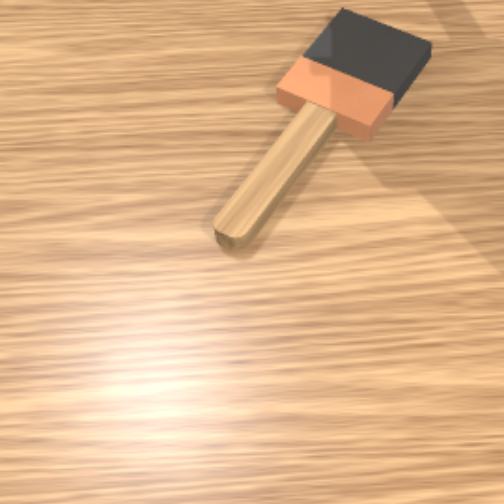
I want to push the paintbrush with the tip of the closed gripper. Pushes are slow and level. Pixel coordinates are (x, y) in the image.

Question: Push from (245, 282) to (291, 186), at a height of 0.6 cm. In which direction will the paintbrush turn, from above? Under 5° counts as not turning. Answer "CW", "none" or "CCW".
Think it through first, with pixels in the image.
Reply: In the image, it goes mostly up.
The center of mass is at (329, 106).
The push's line passes through the center of mass.
Pushing up, through the center of mass, slides it with almost no turn.
Answer: none
